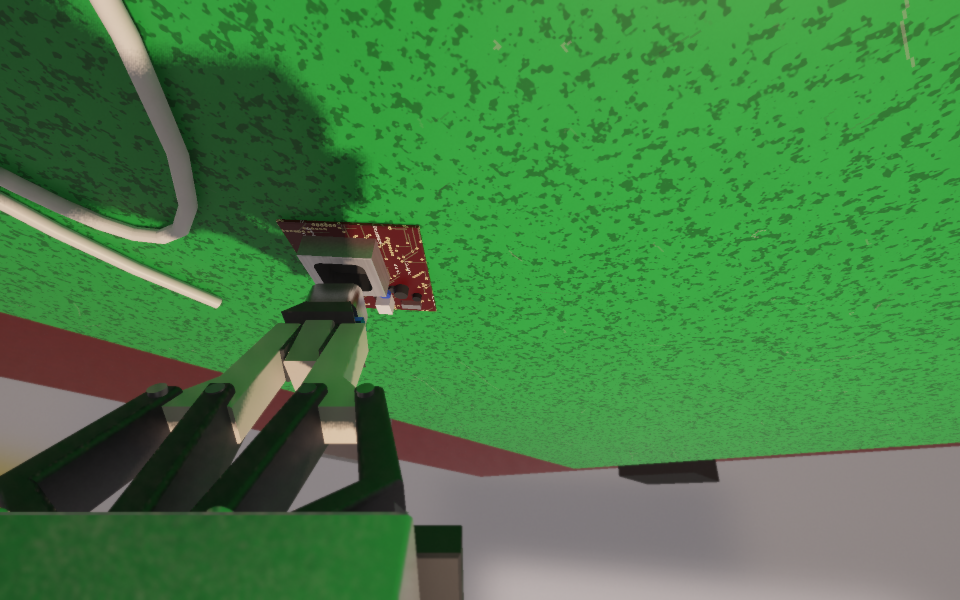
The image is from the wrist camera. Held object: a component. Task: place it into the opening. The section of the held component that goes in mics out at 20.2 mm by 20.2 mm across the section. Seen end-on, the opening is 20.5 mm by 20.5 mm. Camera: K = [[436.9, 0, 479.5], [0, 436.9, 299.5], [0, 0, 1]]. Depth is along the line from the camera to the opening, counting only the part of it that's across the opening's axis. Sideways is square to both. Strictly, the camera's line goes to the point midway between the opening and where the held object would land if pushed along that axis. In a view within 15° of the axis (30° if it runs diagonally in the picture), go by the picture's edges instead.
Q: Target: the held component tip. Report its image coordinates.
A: [340, 302]

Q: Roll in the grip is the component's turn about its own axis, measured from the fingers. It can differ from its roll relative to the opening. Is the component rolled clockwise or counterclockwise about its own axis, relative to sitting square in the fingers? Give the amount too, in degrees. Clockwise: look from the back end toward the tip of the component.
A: 0°

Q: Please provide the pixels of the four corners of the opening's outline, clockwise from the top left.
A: [310, 262], [362, 265], [374, 291], [327, 289]

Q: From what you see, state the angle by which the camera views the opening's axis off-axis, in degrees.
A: 61°

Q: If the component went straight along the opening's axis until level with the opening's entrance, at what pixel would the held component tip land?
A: [345, 281]

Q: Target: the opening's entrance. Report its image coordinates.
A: [344, 278]

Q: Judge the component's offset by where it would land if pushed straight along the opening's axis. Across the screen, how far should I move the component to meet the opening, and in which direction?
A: 1.0 mm to the left

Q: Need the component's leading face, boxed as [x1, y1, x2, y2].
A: [311, 283, 368, 319]

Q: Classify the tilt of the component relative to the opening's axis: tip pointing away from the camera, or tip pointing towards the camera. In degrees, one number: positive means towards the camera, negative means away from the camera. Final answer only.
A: -21

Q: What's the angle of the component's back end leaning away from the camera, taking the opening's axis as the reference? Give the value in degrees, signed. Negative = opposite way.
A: -21

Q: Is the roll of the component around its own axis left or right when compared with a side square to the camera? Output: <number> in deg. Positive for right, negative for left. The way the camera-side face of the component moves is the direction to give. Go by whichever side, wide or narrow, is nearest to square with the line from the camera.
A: -26

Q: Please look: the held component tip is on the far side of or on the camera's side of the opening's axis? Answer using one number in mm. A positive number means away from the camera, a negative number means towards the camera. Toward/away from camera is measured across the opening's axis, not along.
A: 2.4

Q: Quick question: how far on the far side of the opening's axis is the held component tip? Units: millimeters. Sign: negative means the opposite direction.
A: 2.4

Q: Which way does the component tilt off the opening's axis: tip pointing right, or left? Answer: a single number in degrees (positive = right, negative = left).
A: 4

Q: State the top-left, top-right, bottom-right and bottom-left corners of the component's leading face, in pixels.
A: [311, 283], [360, 283], [368, 319], [322, 319]

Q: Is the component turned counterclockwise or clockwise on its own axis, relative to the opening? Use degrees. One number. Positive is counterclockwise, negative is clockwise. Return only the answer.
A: 0
